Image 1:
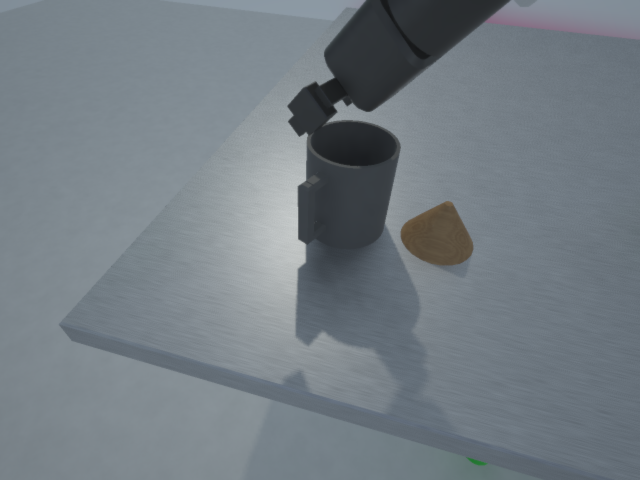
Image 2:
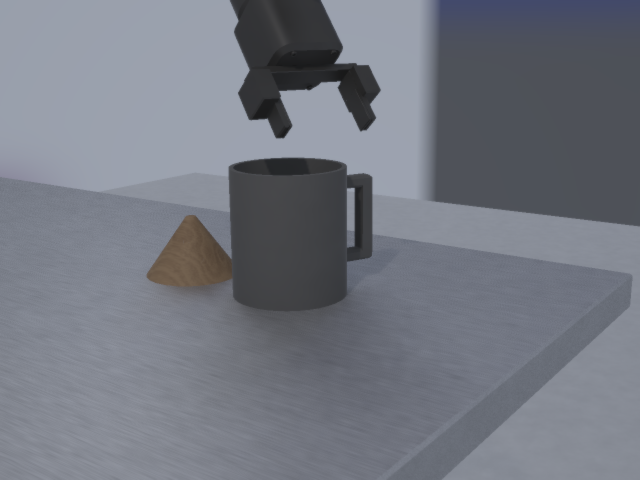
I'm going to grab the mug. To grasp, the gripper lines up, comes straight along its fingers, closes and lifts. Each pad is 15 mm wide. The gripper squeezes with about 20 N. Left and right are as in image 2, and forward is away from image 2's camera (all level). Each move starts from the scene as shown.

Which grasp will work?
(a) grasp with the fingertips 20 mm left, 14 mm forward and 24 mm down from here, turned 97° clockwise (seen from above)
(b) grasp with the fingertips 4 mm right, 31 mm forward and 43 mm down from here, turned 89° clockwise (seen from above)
(b)

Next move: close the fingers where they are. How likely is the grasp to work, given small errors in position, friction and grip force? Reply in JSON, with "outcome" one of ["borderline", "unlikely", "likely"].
{"outcome": "unlikely"}

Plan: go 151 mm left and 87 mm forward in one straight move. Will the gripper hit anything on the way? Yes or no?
No

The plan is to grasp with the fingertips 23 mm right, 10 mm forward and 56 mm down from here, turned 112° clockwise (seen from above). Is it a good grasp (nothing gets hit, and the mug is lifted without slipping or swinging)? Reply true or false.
false

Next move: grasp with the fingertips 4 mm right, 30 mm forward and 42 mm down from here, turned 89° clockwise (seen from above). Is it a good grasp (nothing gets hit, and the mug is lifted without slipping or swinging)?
Yes

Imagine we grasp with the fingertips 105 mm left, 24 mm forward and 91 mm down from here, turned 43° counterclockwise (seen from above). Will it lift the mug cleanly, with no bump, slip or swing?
No
